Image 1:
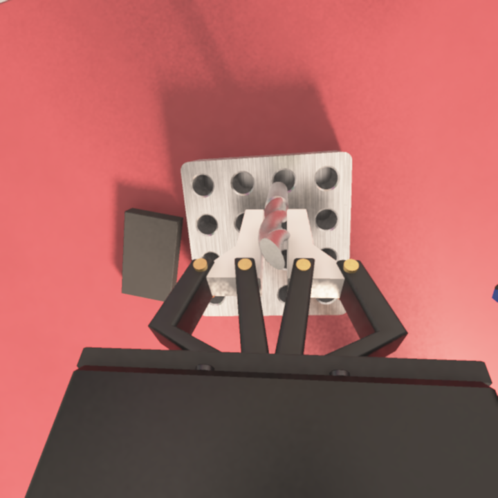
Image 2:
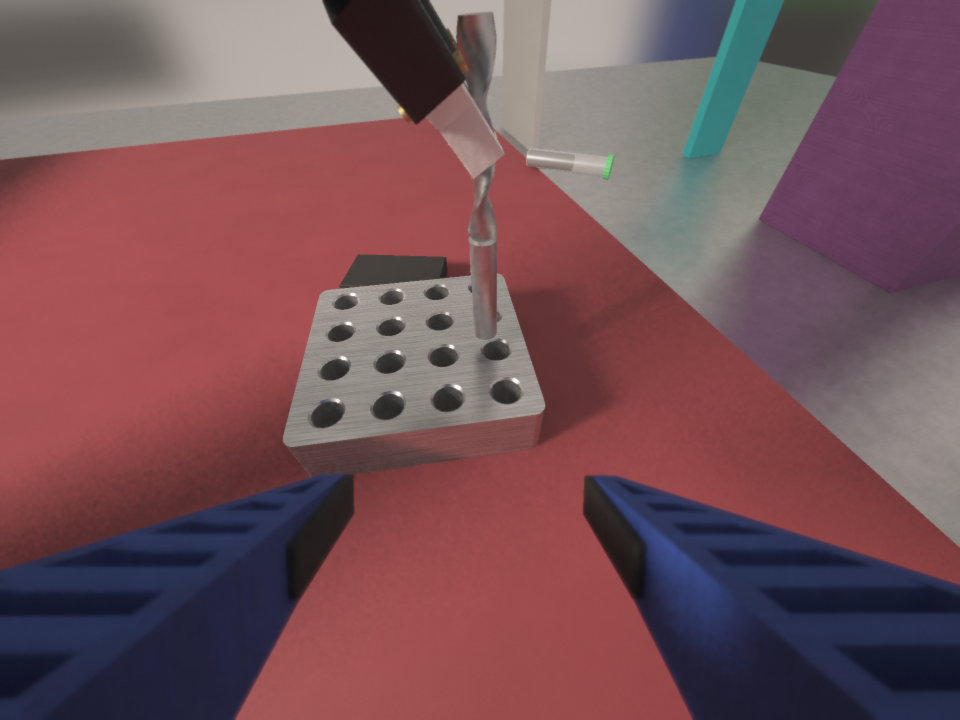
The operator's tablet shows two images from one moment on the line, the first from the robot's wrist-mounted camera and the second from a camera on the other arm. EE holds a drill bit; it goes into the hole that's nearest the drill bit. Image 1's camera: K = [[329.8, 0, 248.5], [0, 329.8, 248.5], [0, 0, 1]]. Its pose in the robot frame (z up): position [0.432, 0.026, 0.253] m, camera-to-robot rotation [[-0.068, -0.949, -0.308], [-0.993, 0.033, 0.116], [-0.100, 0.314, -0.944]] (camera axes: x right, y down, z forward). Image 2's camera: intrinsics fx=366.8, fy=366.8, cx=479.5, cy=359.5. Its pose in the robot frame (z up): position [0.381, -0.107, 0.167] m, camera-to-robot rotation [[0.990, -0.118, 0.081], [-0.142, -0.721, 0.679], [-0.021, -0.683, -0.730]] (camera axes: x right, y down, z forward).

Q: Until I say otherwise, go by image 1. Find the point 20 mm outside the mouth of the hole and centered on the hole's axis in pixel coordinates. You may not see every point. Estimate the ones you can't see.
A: (284, 184)

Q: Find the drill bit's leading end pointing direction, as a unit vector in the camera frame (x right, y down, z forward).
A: [0.10, -0.33, 0.94]

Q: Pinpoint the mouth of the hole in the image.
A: (284, 181)

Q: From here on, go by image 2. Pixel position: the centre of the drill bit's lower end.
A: (485, 333)

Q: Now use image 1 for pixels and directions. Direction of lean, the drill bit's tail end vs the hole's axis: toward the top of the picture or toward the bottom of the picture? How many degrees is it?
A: 1 deg down

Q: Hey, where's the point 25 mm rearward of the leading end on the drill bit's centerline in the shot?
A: (277, 197)

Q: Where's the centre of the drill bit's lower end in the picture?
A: (278, 190)

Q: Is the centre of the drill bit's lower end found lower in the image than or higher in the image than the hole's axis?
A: Lower

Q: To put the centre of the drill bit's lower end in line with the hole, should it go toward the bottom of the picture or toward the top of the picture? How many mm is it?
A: 5 mm up

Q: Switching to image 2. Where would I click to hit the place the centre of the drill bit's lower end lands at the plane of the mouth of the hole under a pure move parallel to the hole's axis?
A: (485, 345)

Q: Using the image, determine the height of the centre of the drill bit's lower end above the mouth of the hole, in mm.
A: 8

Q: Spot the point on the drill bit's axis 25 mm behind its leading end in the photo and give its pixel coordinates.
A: (484, 294)

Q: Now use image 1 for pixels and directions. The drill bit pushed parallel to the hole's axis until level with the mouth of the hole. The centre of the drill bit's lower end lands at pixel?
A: (278, 188)

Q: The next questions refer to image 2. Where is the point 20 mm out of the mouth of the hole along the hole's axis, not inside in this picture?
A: (496, 320)

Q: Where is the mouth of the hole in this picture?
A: (496, 349)

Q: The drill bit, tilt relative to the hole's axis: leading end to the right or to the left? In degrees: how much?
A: 1 deg right

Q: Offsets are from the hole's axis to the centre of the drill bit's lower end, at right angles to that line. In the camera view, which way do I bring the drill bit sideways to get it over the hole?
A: To the right

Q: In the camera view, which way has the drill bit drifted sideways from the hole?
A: To the left
